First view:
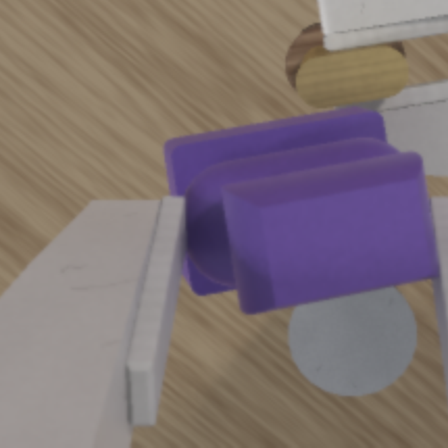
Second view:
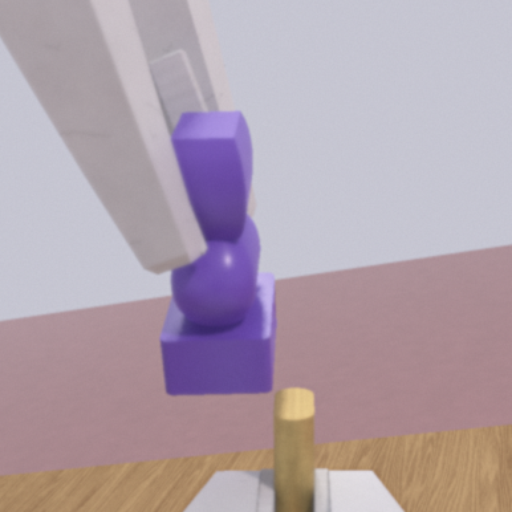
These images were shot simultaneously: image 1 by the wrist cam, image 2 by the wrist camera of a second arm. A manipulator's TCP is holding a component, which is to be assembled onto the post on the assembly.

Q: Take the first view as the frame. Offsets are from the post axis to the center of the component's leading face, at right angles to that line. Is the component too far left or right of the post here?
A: left
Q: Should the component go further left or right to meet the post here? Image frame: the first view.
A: right
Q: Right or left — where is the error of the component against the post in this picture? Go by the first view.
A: Left
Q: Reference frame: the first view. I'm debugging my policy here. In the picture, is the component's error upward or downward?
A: Downward
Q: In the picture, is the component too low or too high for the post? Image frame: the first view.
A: It's too low in the picture.
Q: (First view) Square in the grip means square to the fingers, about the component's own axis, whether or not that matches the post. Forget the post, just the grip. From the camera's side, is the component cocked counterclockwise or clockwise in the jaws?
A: counterclockwise
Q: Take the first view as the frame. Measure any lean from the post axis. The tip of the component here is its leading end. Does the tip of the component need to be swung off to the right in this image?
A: Yes.
